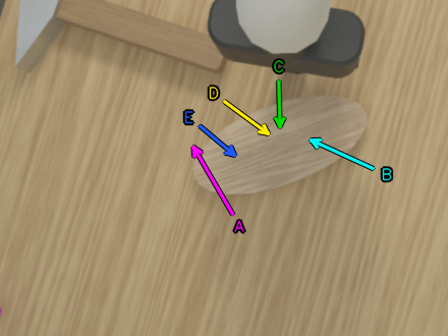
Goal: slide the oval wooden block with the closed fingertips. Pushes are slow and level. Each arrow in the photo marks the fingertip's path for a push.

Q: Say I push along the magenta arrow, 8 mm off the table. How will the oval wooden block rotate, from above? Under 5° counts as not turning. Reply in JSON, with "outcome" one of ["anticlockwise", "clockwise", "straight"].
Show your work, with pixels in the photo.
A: The push goes from (232, 214) to (193, 147).
In the photo, it goes mostly up.
The center of mass is at (280, 145).
The push's line passes left of the center of mass.
Pushing up, left of the center of mass, turns it clockwise.
Answer: {"outcome": "clockwise"}
